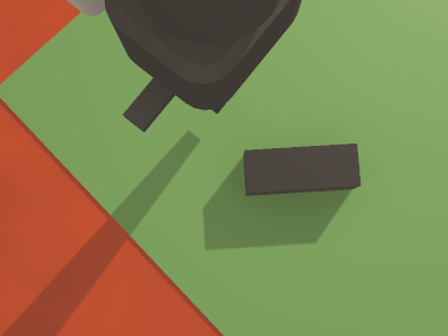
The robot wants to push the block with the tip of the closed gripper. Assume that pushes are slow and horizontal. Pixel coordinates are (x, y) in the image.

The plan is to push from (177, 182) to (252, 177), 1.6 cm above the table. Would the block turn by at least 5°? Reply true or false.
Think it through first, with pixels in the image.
In the image, it goes mostly right.
The center of mass is at (300, 170).
The push's line passes through the center of mass.
Pushing right, through the center of mass, slides it with almost no turn.
Answer: false
